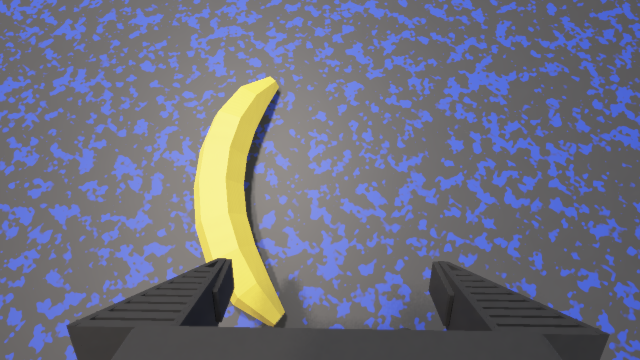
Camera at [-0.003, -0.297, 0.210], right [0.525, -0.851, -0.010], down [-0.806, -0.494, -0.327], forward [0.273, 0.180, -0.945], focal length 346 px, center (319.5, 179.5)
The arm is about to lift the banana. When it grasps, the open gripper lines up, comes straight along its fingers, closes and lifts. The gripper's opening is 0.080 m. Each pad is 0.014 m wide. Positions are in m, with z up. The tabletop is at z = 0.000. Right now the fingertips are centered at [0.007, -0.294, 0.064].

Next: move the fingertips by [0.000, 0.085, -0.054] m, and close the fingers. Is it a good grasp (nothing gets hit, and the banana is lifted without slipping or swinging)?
Yes

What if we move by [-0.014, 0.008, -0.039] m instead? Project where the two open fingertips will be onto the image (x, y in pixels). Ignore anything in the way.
[224, 294] and [382, 296]

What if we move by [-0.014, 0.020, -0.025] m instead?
[196, 280] and [363, 282]
